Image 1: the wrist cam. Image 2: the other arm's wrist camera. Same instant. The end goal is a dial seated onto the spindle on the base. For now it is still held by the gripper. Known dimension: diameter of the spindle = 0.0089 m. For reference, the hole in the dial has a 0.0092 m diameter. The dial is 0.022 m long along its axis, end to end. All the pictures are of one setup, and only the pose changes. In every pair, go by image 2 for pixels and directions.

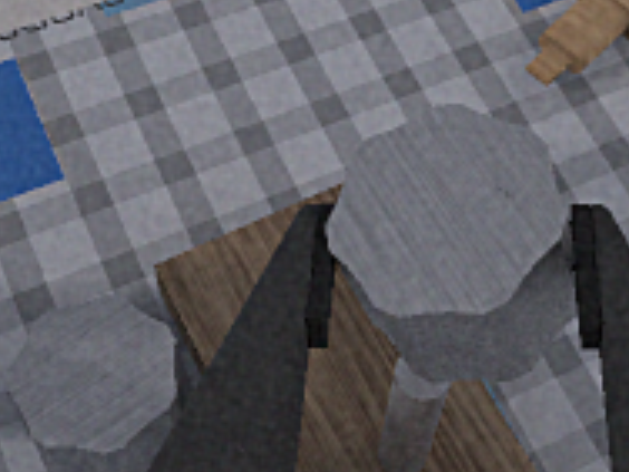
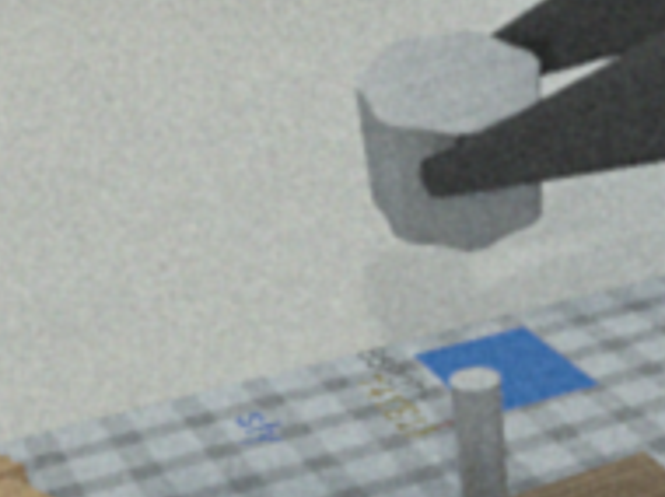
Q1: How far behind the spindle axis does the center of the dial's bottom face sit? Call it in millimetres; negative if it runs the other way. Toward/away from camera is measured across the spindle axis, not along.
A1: 3.8
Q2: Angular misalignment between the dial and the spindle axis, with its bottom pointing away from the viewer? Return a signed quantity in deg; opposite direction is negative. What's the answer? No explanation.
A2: 16.8
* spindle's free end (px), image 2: (475,379)

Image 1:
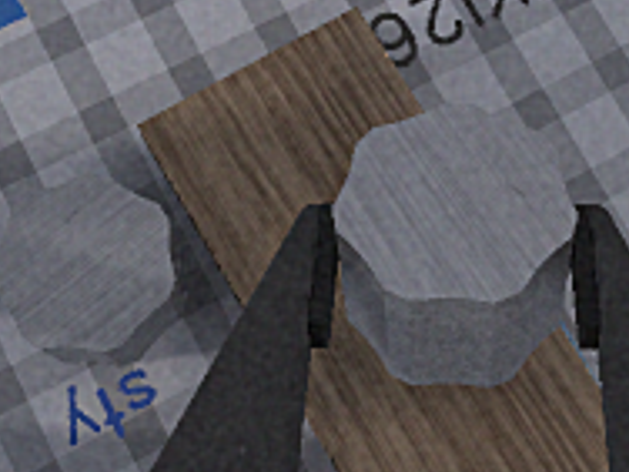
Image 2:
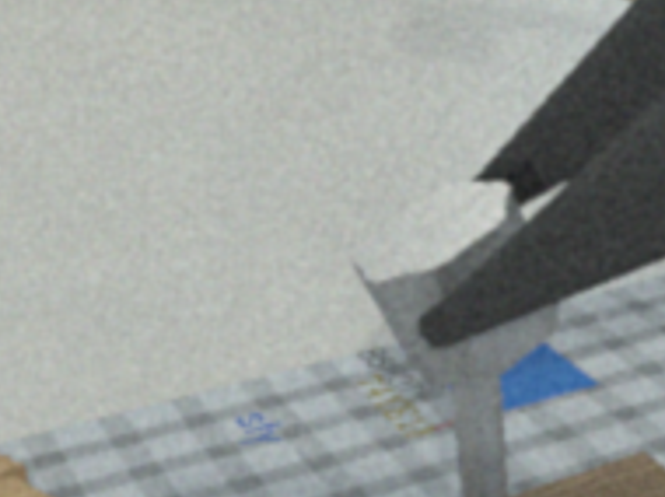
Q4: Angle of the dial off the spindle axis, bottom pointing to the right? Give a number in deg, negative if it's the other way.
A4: 20.9
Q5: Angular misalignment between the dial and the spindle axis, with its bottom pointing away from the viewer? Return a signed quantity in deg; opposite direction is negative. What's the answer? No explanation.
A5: 4.3
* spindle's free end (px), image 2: (475,379)

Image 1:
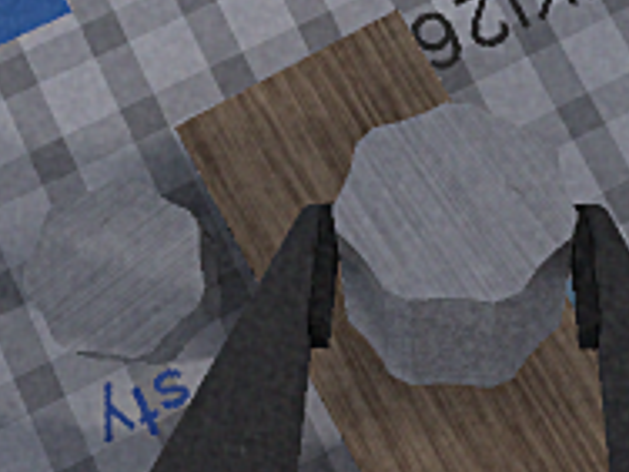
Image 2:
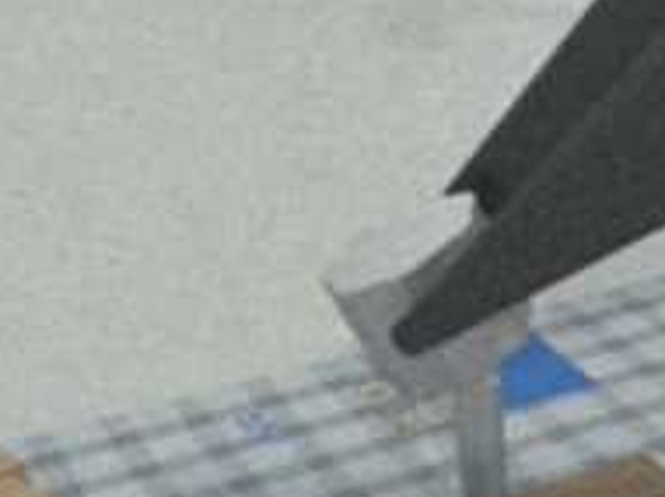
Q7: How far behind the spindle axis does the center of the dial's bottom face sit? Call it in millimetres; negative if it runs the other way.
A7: -1.8
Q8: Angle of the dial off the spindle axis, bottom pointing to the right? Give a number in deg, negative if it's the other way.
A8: 23.5
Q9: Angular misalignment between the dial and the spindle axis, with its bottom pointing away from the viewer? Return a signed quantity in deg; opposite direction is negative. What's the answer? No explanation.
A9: 0.9
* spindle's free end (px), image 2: (475,379)
